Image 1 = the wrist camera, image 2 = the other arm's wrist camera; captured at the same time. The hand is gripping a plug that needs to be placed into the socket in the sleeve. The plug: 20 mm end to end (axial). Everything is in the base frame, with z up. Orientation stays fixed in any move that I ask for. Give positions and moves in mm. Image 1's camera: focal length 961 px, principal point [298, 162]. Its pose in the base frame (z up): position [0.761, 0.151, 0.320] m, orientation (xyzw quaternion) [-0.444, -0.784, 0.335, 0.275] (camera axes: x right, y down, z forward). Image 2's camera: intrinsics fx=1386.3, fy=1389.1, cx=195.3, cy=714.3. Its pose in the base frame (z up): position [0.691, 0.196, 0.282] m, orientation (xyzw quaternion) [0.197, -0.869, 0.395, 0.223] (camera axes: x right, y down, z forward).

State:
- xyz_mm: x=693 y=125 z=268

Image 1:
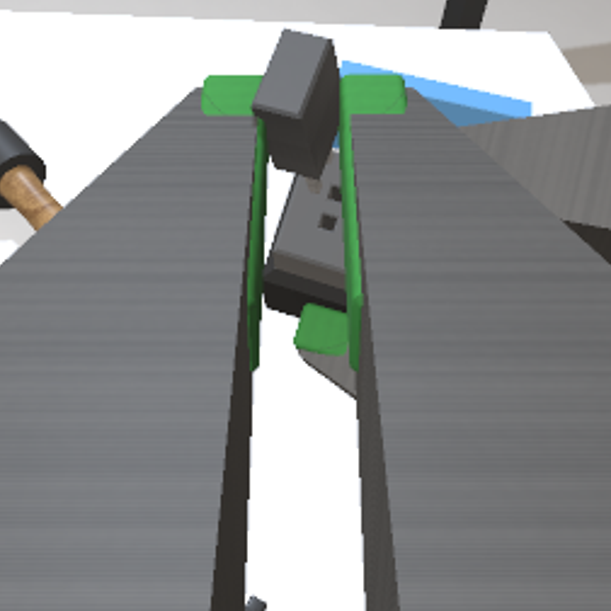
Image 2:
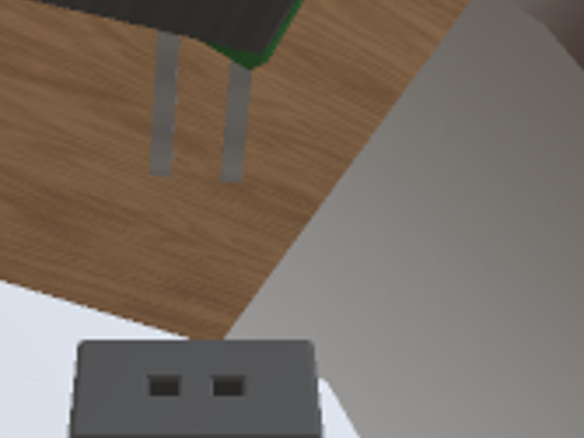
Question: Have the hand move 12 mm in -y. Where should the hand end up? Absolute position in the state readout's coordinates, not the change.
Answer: x=693 y=113 z=268
